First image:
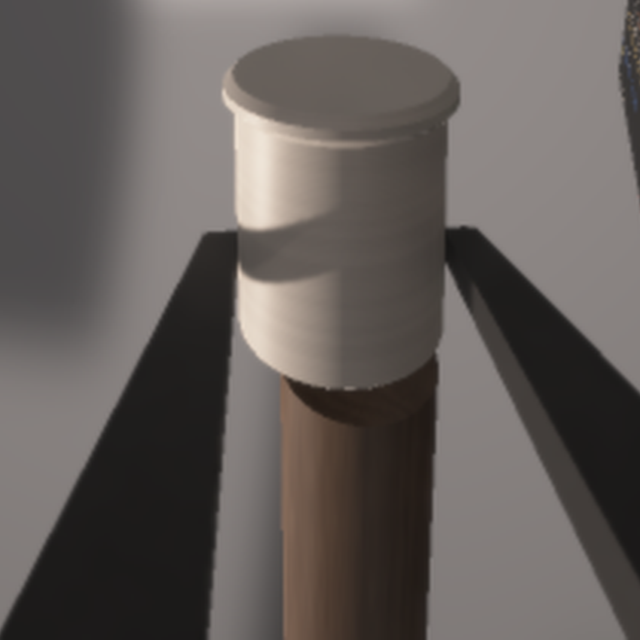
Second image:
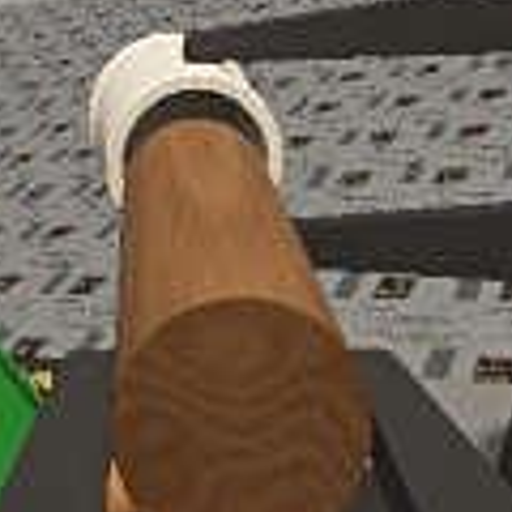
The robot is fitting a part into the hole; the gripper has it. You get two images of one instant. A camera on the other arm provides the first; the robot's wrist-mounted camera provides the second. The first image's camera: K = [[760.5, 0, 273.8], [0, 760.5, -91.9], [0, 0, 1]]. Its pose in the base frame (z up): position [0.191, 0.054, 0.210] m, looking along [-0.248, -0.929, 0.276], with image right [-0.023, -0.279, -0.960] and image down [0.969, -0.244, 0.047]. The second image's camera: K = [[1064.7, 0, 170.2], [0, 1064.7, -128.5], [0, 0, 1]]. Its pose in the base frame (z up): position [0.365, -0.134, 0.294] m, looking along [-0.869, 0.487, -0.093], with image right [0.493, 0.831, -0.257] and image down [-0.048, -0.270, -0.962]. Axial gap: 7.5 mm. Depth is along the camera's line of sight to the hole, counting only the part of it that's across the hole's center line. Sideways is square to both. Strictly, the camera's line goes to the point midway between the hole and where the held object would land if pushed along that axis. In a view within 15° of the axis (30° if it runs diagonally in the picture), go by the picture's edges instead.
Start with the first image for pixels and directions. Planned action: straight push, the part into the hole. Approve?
Not yet. Tilt the part's tail end 5 deg toward the viewer, pivoting on its leading end. Shift the part 2.6 mm to the left and 1.1 mm toward the viewer. Then push it straight in.

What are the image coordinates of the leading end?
(358, 356)

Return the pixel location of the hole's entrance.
(340, 313)

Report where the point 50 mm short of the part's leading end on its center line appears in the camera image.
(354, 620)

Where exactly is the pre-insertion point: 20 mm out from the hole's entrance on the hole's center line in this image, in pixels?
(340, 439)

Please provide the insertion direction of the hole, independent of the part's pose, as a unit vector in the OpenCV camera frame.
[-0.01, -0.99, -0.15]

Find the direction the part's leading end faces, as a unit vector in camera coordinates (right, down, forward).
[-0.01, -0.97, -0.23]

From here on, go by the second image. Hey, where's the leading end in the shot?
(197, 194)

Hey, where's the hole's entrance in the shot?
(195, 162)

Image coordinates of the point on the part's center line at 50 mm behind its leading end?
(223, 334)

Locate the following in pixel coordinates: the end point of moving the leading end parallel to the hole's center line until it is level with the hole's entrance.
(190, 180)

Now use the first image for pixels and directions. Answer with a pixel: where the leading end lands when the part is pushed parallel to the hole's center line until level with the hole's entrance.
(358, 309)
